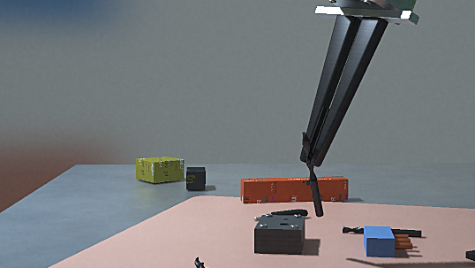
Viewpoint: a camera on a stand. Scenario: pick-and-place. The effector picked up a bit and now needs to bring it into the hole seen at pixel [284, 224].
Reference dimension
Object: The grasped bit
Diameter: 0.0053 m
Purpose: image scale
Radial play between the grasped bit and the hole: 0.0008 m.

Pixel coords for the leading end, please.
(320, 215)

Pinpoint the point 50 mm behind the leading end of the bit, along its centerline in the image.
(307, 148)

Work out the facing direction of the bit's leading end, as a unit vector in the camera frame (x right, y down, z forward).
[0.18, 0.94, 0.30]

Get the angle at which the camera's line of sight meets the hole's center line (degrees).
78°

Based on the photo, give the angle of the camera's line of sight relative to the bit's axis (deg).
61°

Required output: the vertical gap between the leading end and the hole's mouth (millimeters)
11 mm

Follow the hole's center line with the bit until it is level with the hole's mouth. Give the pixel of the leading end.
(319, 231)

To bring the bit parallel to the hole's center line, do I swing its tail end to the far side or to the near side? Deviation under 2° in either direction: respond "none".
far side

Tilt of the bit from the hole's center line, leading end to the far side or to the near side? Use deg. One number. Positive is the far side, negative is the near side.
18

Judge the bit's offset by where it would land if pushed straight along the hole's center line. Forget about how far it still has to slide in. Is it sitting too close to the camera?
Yes

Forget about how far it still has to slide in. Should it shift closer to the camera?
No

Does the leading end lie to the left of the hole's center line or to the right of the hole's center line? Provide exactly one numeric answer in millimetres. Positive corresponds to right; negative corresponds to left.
25

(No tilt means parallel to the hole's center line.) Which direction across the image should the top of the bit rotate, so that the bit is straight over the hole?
Right

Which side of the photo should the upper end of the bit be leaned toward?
The right.
